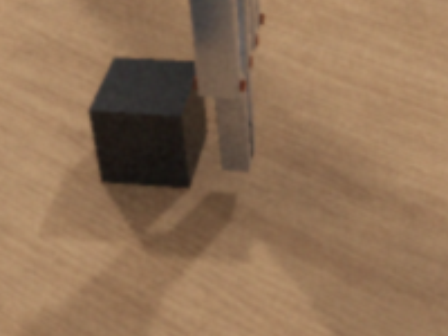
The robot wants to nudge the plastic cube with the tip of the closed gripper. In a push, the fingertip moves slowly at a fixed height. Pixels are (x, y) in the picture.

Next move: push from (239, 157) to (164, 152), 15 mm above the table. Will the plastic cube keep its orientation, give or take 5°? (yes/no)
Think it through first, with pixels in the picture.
In the picture, it goes mostly left.
The center of mass is at (151, 121). Projected to the push's height, it's at (152, 129).
The push's line passes below the center of mass.
Pushing left, below the center of mass, turns it clockwise.
Answer: no
